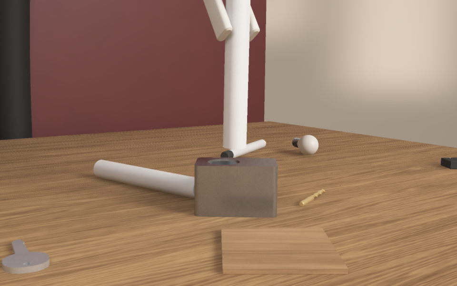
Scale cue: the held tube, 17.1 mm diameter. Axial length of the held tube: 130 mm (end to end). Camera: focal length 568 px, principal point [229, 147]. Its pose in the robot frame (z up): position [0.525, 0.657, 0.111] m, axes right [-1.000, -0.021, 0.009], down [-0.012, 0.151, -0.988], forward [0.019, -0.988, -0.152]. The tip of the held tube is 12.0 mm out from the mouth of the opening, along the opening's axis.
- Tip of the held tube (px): [234, 146]
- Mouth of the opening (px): [223, 161]
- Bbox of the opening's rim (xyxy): [209, 159, 238, 164]
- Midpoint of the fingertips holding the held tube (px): [239, 36]
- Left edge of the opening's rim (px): [209, 161]
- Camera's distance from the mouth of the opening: 42.2 cm
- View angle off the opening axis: 80°
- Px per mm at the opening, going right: 1.3
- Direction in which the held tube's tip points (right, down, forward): [-0.02, 0.98, 0.19]
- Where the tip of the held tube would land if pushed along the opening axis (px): [234, 163]
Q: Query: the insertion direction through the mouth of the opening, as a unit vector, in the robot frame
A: [0.00, 0.00, -1.00]
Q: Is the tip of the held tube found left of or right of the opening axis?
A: Right
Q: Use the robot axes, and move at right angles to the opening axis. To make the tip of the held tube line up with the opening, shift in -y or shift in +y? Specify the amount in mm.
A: Can't tell exactly from this view: somewhere between 14.0 mm -y and 4.0 mm +y. A closer look or another angle would help.
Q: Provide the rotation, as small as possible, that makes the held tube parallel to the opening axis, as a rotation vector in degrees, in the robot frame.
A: [2, 1, 0]
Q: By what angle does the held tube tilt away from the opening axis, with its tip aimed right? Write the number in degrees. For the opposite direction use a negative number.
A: -1
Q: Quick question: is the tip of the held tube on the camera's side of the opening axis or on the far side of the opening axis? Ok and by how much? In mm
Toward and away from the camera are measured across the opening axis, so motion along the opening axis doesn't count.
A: Hard to tell from this view: somewhere between 9.0 mm to the camera's side and 8.0 mm to the far side. A closer look or another angle would help.
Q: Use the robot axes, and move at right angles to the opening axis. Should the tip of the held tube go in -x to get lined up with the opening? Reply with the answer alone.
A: No
